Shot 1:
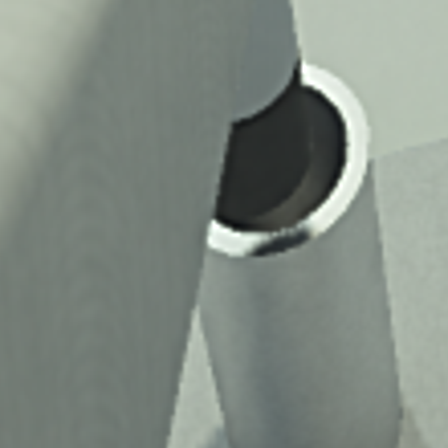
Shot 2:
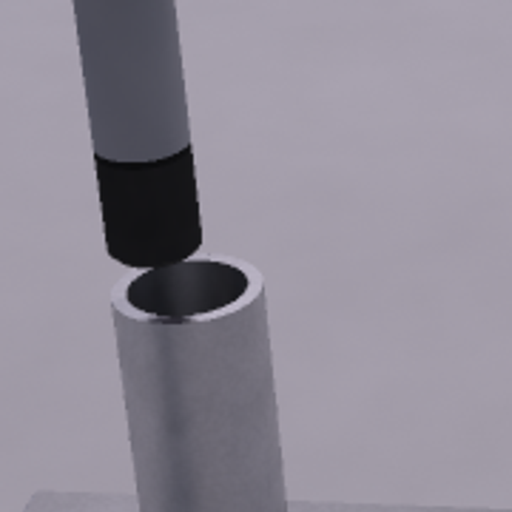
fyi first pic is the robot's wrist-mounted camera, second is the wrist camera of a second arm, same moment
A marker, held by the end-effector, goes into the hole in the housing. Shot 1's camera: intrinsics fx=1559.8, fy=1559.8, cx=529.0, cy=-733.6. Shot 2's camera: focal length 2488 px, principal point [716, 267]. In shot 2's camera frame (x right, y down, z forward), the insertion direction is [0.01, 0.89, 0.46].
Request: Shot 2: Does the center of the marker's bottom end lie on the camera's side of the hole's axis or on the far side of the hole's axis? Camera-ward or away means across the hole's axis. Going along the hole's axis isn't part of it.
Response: camera's side
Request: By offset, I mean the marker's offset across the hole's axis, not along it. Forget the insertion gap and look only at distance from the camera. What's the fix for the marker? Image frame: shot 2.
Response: Move it away from the camera.
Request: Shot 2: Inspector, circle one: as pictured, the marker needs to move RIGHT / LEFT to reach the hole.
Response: Right
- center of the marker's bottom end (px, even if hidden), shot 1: [249, 161]
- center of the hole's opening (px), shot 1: [269, 153]
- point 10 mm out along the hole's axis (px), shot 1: [258, 87]
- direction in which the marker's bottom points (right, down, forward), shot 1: [0.03, 0.88, 0.48]
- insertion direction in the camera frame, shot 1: [0.03, 0.88, 0.48]
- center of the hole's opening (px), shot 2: [187, 287]
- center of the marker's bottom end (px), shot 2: [155, 251]
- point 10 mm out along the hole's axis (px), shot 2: [178, 215]
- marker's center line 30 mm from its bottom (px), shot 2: [126, 19]
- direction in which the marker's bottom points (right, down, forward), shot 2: [0.01, 0.89, 0.46]
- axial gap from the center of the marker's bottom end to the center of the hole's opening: 7.7 mm
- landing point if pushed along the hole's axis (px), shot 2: [162, 307]
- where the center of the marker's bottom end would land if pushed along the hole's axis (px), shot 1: [259, 212]
